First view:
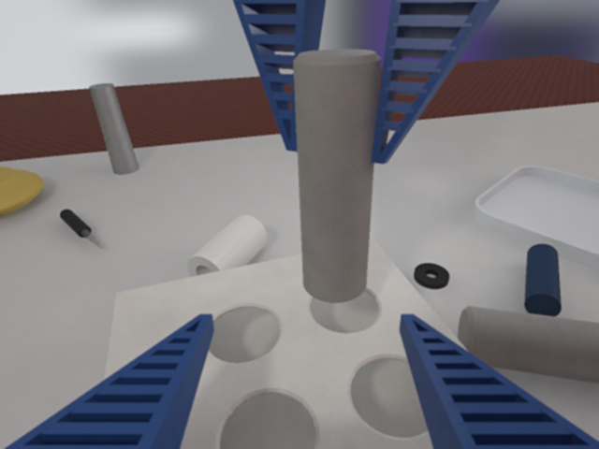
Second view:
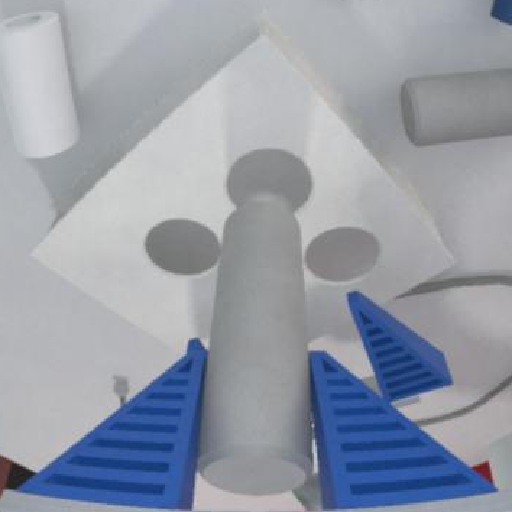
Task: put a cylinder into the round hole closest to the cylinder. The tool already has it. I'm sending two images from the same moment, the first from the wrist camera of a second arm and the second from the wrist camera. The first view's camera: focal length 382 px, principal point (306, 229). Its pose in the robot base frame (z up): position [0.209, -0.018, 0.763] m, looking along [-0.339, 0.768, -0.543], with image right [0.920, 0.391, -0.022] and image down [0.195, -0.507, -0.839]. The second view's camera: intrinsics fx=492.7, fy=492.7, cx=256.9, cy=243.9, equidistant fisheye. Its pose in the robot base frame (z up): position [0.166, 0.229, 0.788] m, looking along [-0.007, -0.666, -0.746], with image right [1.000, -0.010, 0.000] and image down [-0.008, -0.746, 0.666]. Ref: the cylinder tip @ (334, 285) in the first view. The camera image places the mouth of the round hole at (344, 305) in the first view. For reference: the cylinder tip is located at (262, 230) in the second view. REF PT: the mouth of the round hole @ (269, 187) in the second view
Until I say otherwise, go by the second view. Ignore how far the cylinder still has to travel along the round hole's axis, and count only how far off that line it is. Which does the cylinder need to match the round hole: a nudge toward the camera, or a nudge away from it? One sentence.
It needs a nudge toward the camera.
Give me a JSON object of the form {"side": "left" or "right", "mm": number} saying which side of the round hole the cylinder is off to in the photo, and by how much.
{"side": "left", "mm": 3.2}
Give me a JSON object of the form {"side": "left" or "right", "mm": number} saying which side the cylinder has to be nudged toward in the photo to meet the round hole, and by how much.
{"side": "right", "mm": 3.2}
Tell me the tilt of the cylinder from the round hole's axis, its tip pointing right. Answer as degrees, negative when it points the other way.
1
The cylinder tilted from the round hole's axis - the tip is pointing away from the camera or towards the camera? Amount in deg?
Away, 2°
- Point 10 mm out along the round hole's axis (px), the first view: (345, 290)
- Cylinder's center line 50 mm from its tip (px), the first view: (335, 184)
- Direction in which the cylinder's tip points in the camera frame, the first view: [0.03, 0.86, 0.50]
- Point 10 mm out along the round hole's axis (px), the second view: (269, 203)
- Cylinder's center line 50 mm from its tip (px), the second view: (259, 332)
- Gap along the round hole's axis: 17.9 mm
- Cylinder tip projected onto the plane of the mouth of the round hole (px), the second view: (261, 201)
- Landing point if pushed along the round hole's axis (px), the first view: (333, 313)
